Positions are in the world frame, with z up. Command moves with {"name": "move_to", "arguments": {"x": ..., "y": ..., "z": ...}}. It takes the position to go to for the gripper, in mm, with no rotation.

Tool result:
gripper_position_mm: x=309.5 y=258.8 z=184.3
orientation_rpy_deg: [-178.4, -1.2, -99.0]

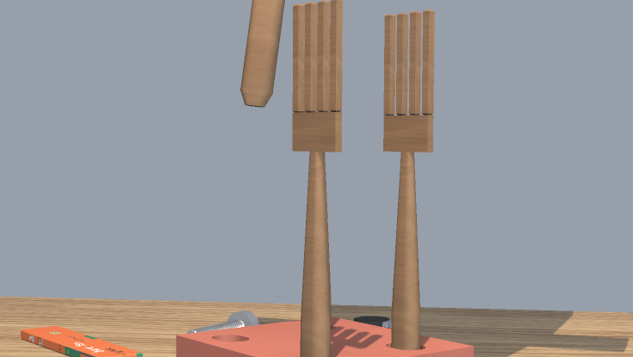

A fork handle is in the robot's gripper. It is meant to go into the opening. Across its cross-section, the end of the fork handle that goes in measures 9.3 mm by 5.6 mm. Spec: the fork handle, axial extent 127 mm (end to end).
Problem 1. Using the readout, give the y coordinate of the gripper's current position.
258.8 mm
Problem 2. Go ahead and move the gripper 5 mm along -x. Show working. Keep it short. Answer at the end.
Now at x=309.5 y=258.8 z=184.3
Move by x=-5.0 y=0.0 z=0.0
x: 309.5 - 5.0 = 304.5
y: 258.8 + 0.0 = 258.8
z: 184.3 + 0.0 = 184.3
Answer: {"name": "move_to", "arguments": {"x": 304.5, "y": 258.8, "z": 184.3}}
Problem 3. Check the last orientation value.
[-178.4, -1.2, -99.0]
